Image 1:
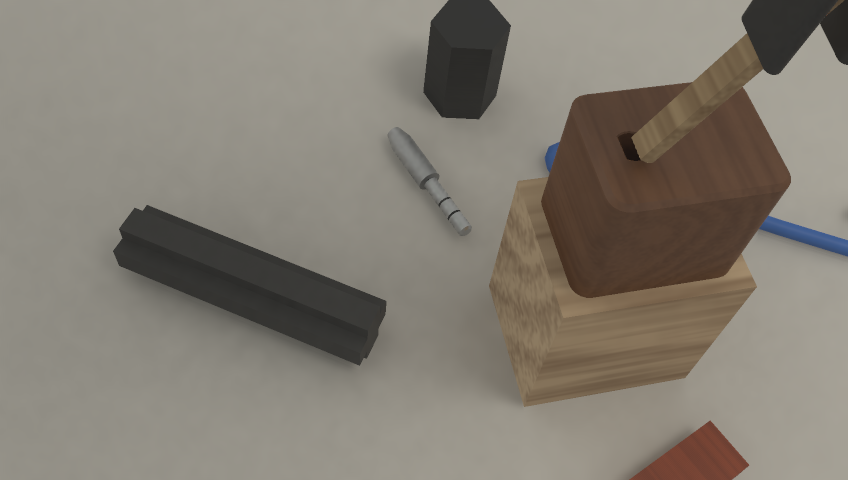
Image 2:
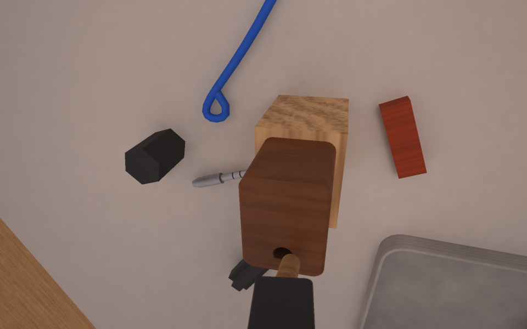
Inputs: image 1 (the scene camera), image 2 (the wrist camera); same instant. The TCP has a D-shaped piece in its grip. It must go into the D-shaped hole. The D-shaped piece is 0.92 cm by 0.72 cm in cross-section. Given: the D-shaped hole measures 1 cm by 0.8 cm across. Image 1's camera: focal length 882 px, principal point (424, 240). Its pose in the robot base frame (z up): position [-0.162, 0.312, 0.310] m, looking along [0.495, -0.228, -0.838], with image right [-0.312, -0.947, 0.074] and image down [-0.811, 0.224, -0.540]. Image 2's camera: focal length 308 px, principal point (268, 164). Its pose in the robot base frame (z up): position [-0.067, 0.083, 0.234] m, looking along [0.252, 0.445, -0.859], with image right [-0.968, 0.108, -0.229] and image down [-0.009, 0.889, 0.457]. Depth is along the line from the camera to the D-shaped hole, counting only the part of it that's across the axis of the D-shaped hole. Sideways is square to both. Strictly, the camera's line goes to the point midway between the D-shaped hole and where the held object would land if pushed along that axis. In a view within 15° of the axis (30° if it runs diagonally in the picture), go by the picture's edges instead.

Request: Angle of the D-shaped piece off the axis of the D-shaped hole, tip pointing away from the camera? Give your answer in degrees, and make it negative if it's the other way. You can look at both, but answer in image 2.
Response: 26
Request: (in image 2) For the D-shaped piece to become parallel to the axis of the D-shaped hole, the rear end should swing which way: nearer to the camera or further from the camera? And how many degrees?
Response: Further, 26°
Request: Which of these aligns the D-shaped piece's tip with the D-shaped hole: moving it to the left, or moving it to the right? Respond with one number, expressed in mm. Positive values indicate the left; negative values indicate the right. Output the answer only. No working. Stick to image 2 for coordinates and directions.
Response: 4.6
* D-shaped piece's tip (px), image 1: (641, 150)
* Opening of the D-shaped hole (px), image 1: (632, 145)
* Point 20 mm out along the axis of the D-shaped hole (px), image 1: (653, 97)
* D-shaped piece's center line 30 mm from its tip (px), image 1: (721, 80)
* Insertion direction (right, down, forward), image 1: [-0.07, 0.54, 0.84]
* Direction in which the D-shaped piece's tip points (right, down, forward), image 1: [-0.50, 0.51, 0.70]
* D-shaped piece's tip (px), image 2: (290, 262)
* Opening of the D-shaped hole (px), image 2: (282, 255)
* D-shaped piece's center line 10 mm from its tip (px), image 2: (288, 270)
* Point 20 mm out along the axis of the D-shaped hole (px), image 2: (274, 287)
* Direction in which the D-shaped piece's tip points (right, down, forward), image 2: [0.17, -0.04, 0.98]
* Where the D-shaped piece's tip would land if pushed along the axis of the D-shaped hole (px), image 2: (292, 257)
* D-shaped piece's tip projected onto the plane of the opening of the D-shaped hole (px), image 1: (637, 158)
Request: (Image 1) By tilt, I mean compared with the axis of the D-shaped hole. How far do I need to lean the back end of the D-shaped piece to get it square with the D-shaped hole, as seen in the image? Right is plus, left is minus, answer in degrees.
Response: -21°
